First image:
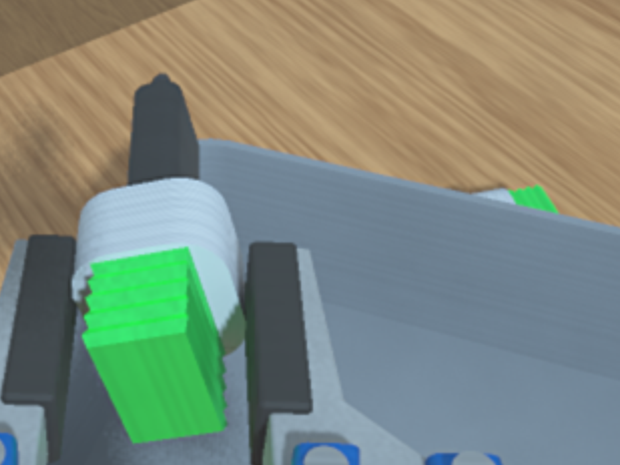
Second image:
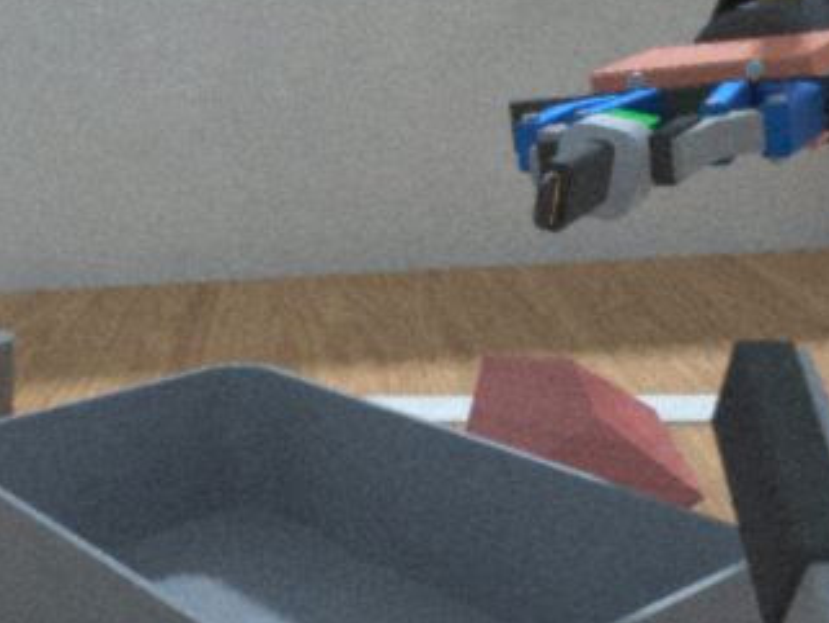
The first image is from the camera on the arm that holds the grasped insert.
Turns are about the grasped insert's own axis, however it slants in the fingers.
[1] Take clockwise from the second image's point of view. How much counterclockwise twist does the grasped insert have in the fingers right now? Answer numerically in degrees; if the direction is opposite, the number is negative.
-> -16
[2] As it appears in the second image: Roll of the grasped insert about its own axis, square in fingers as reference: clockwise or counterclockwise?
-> clockwise
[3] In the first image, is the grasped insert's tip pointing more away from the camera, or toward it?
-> away
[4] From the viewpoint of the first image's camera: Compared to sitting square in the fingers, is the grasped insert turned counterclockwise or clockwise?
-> counterclockwise
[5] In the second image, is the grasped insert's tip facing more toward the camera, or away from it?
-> toward
